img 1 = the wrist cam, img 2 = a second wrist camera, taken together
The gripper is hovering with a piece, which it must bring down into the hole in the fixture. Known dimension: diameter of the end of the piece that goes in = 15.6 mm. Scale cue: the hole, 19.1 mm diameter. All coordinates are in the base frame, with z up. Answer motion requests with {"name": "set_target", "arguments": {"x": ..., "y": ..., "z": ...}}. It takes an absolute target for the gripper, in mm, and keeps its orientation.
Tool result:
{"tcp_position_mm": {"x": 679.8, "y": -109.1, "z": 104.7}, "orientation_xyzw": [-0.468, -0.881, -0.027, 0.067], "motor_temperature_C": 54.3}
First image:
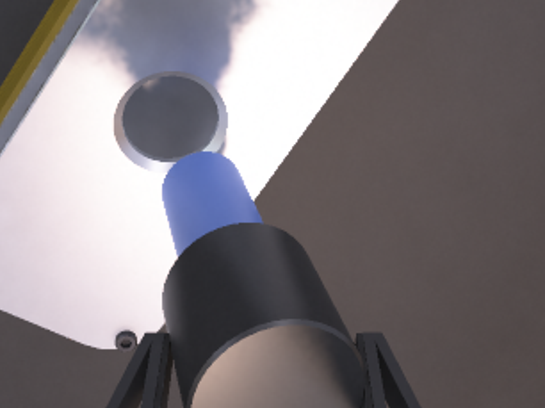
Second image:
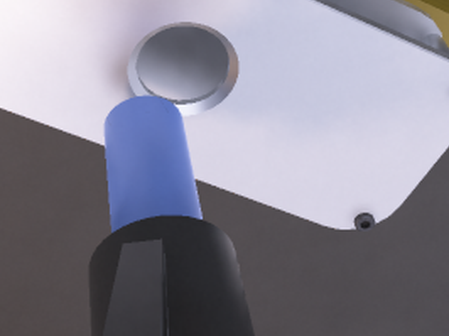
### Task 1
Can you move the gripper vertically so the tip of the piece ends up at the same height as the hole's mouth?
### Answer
{"name": "set_target", "arguments": {"x": 679.8, "y": -109.1, "z": 96.7}}
